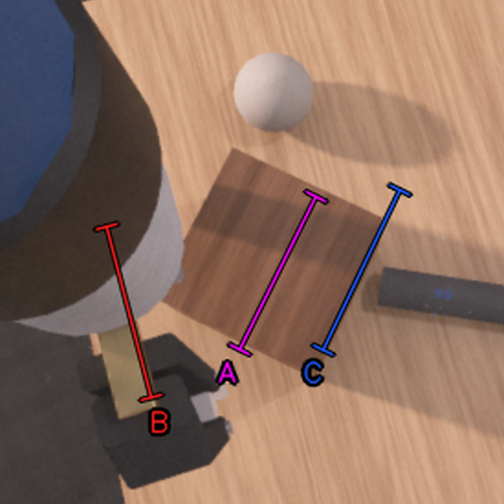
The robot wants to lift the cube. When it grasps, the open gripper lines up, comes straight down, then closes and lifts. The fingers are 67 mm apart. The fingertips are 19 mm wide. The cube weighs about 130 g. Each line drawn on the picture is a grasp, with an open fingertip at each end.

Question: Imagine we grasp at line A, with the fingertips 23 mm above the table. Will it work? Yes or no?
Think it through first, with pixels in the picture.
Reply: Open fingertips: (239, 349) and (315, 196)
Way in: clear.
The fingers overlap it by 38 mm from their tips.
Width at the pads: 60 mm
Once gripped, the pads press on it head-on.
Weight: about 130 g
Center of mass: (275, 269), 1 mm horizontally from the middle of where it's gripped
The pads can hold that.
Answer: Yes
